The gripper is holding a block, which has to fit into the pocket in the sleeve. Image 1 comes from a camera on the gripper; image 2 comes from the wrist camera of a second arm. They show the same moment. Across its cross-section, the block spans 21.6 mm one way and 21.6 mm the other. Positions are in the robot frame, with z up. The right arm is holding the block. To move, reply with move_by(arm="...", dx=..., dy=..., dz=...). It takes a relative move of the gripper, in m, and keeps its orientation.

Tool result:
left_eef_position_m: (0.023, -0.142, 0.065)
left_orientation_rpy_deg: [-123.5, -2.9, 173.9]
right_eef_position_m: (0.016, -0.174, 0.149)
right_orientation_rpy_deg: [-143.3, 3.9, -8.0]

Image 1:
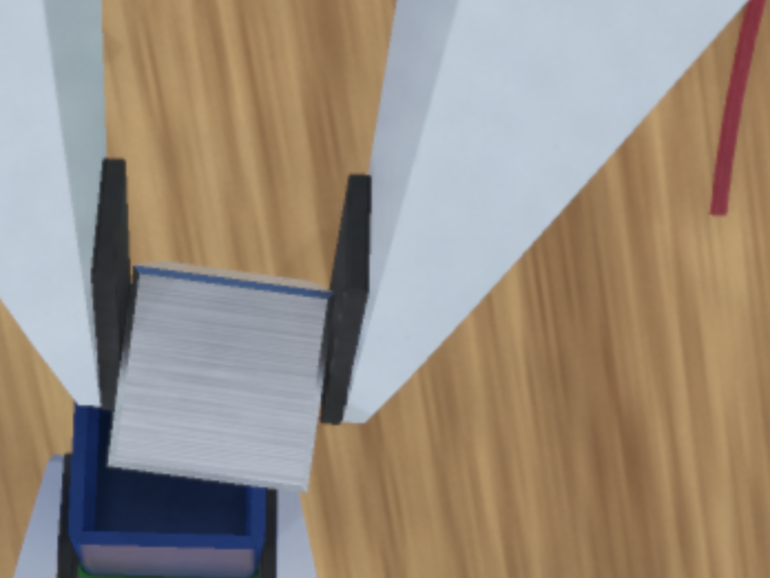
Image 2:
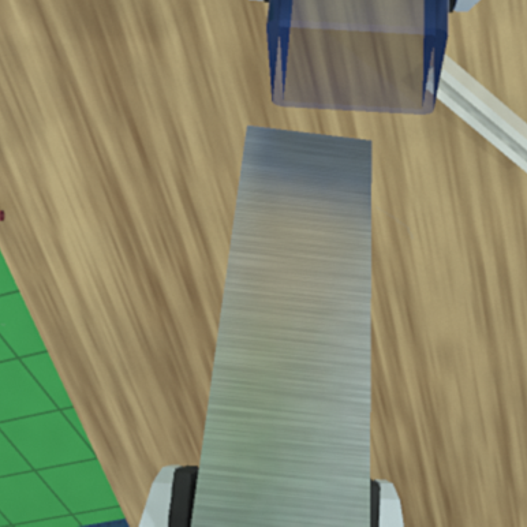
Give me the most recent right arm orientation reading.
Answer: [-143.3, 3.9, -8.0]
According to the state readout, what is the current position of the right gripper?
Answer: (0.016, -0.174, 0.149)
